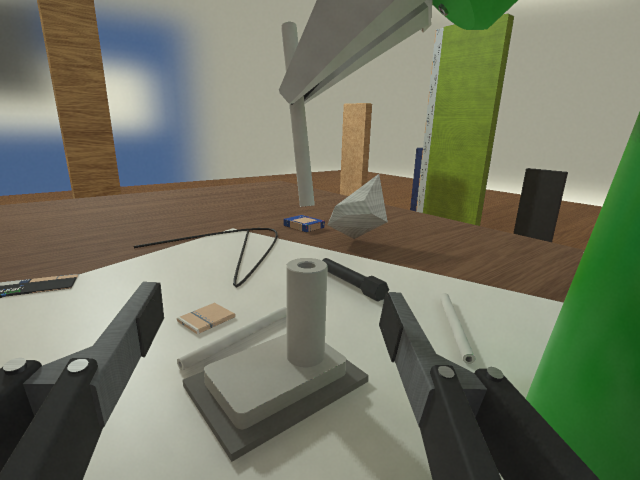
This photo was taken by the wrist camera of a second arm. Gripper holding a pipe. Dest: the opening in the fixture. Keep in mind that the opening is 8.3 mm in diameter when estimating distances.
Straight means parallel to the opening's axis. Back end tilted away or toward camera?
away

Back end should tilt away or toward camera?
toward

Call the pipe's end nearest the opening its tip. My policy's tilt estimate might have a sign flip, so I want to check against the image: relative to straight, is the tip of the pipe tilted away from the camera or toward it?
The tip is tilted toward the camera.

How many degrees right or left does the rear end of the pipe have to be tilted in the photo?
6.7° right.

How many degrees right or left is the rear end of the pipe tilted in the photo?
6.7° left.

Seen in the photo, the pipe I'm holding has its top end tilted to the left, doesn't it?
Yes
